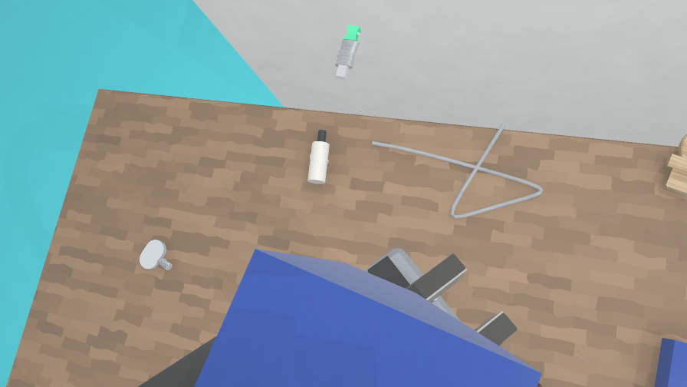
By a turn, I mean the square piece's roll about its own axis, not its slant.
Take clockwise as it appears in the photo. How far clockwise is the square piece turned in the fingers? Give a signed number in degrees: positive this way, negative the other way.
18

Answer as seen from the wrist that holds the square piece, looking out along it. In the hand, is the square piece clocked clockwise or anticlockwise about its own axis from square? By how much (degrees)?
18 deg clockwise

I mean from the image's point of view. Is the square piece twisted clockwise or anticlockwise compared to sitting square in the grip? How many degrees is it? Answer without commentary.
18 deg clockwise

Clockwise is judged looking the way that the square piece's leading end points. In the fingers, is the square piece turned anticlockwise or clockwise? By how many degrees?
18 deg clockwise
